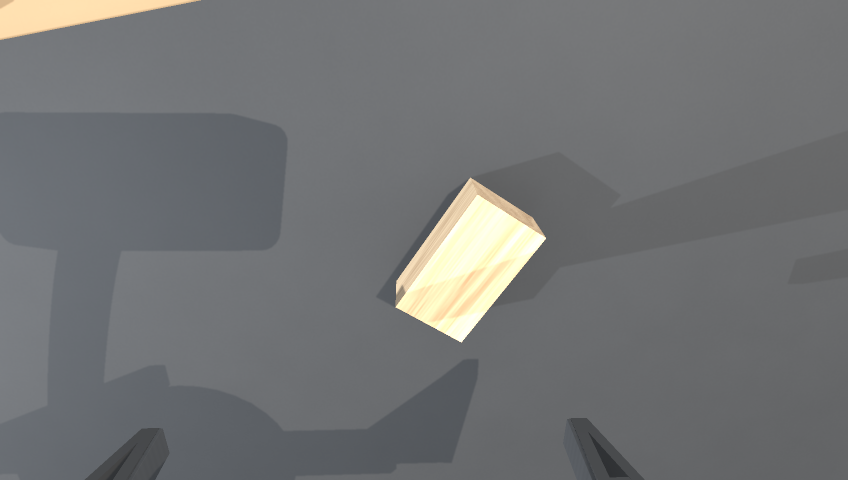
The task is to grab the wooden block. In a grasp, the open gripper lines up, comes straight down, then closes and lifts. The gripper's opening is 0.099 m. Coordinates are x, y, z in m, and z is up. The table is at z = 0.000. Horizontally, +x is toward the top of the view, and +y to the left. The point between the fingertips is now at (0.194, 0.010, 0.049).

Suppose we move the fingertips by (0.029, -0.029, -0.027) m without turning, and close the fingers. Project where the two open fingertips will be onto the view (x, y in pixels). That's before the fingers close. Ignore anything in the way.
(295, 280) and (649, 275)

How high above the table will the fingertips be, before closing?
0.021 m

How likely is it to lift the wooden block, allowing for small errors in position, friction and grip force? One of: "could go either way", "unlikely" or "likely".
unlikely

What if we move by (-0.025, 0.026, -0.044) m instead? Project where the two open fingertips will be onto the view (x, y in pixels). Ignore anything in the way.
(160, 396) and (445, 390)

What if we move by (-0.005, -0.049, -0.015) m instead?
(370, 407) and (715, 399)

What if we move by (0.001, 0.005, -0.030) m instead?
(194, 360) and (521, 354)

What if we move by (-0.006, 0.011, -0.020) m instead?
(161, 403) and (504, 396)
